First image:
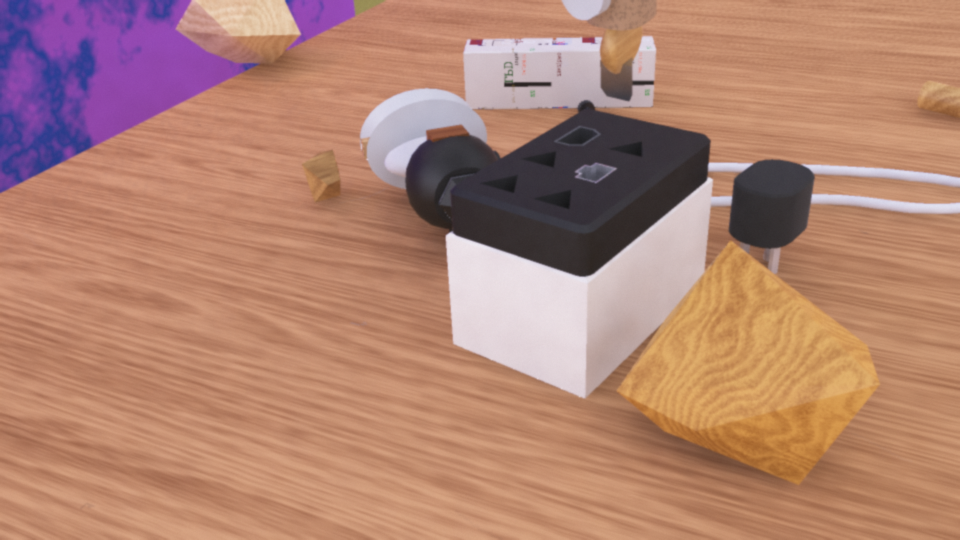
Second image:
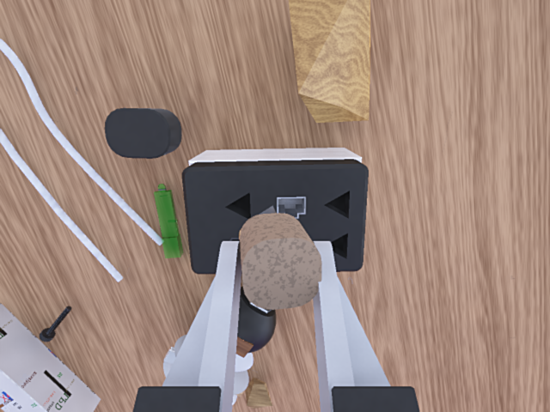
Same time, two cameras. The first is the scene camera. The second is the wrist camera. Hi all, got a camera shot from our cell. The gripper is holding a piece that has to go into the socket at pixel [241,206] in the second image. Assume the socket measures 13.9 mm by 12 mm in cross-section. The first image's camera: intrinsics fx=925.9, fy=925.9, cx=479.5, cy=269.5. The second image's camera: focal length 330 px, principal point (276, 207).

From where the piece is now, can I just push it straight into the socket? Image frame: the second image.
No. Swing the piece's rear end 7° left and 4° away from the camera, pivoting on its tip. Shift the piece 10 mm left and 5 mm away from the camera. Then slide it straight in.

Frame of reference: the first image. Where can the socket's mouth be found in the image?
(630, 149)

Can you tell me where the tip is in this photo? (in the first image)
(621, 95)

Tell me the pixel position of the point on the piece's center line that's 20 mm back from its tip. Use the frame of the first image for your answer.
(621, 38)

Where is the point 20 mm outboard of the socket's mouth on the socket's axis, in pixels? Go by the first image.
(633, 94)

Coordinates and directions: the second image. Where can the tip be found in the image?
(263, 218)

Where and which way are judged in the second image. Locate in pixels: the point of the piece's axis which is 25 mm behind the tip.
(270, 239)

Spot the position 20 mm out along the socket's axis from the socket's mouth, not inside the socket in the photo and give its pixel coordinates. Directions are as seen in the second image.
(237, 220)

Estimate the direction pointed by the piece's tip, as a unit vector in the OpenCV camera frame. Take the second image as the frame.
[-0.13, -0.25, 0.96]

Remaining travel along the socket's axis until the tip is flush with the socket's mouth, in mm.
23 mm

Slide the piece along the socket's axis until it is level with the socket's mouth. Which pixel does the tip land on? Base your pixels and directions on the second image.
(265, 202)

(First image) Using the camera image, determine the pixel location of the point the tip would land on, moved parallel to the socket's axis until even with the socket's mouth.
(619, 161)

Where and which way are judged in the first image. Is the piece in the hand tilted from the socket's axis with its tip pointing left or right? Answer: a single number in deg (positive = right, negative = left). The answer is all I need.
2

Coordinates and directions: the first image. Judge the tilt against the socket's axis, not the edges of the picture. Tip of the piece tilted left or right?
Right

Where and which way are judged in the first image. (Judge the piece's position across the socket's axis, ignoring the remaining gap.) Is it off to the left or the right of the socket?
left

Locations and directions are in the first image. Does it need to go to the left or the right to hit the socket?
right
